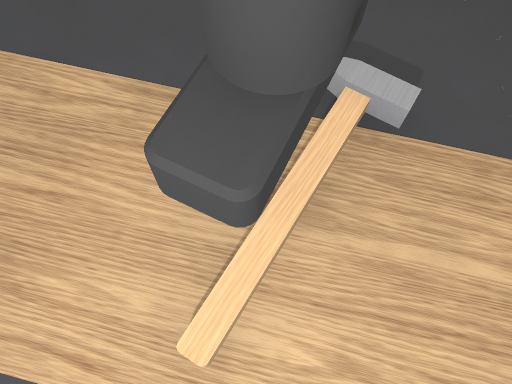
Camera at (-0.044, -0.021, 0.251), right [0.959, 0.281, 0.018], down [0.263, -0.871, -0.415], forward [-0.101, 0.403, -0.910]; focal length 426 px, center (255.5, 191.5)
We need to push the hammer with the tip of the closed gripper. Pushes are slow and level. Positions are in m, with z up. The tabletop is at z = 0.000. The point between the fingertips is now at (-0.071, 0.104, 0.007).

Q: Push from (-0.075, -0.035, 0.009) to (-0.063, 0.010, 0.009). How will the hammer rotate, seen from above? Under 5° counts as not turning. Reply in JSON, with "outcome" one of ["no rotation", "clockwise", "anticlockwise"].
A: {"outcome": "no rotation"}
